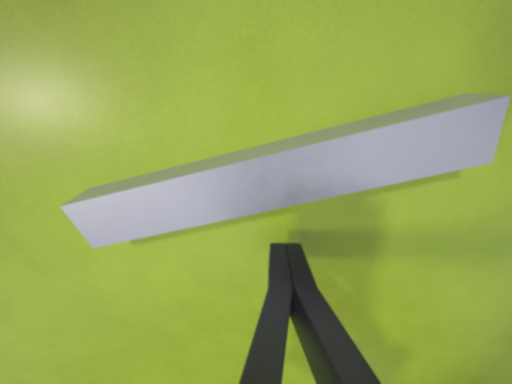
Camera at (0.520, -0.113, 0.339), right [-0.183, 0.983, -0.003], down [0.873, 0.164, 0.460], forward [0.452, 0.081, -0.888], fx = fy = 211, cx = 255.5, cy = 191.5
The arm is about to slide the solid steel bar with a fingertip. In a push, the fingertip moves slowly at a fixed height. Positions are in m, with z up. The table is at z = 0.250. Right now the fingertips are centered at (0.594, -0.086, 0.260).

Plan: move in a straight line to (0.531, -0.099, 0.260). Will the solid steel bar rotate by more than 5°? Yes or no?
Yes

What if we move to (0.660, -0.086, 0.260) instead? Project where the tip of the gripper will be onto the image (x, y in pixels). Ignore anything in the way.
(259, 332)
